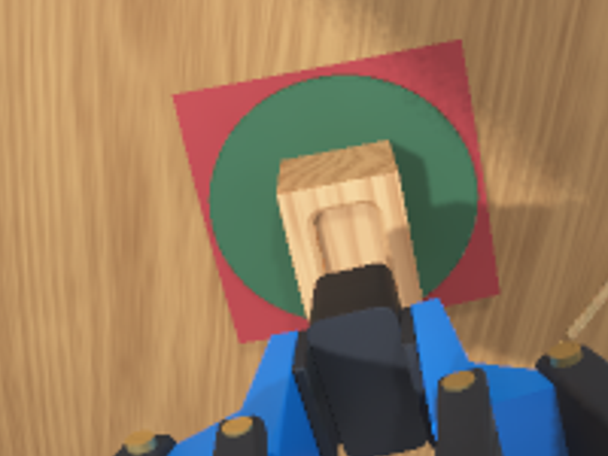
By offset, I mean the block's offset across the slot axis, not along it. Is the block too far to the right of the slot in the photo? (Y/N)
Y
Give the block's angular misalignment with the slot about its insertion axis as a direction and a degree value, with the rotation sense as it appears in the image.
anticlockwise 3 deg
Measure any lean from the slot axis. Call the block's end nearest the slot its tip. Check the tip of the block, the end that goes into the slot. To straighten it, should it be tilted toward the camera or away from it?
Toward the camera
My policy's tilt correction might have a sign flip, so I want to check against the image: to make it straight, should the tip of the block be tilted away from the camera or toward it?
The tip should be tilted toward the camera.
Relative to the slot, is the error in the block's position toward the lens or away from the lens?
Toward the lens
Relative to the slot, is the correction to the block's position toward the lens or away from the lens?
Away from the lens
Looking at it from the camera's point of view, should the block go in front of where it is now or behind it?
behind
